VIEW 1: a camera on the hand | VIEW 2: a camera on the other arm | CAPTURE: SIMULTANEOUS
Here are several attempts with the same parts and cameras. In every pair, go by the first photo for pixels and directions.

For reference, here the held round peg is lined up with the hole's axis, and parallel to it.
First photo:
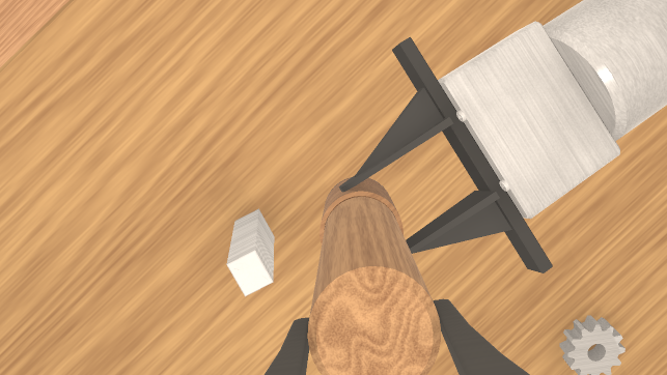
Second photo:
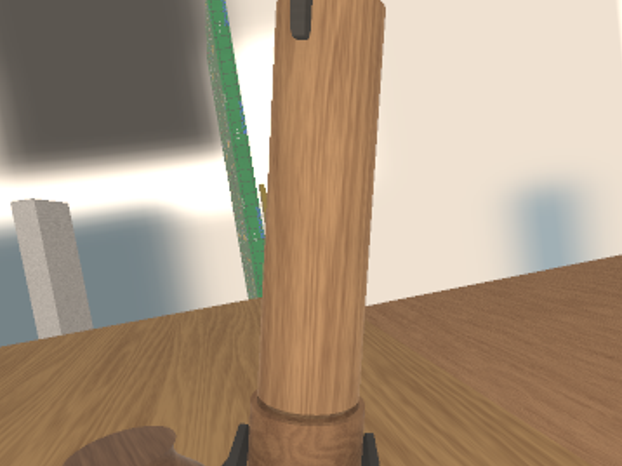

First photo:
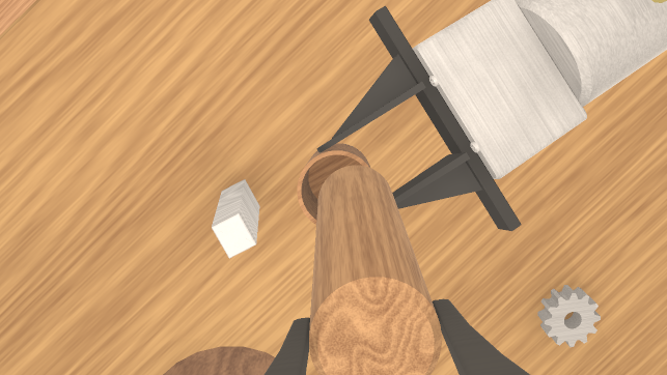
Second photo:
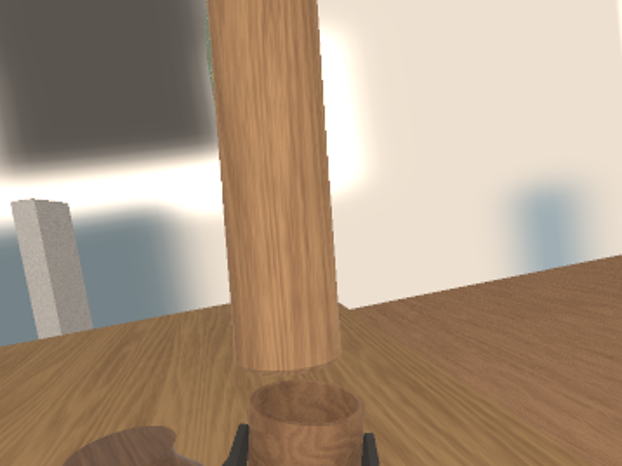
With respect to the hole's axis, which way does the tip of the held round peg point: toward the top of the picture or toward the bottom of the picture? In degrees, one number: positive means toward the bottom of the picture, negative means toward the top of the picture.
-8
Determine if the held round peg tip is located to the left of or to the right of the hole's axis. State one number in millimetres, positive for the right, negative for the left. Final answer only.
7
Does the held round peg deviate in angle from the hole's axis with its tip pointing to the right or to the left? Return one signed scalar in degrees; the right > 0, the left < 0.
-1
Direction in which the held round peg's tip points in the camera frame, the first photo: [-0.02, -0.10, 0.99]

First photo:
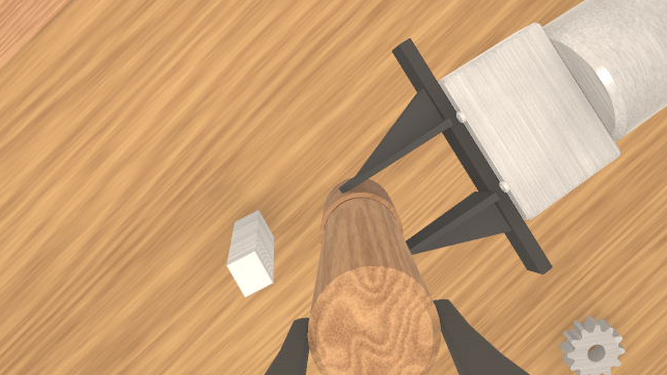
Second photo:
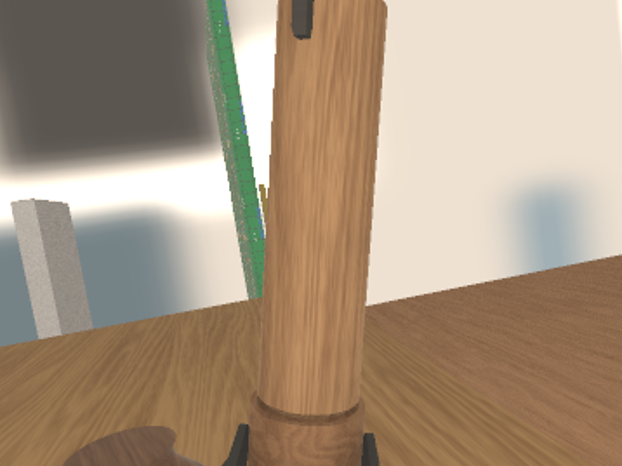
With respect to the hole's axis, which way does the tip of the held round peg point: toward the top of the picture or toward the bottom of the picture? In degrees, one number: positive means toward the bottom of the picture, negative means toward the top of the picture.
0
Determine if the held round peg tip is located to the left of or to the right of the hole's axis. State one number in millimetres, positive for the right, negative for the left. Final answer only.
0
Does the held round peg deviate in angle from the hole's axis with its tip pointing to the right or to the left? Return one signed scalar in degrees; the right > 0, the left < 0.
0
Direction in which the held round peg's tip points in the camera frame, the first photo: [0.00, 0.04, 1.00]
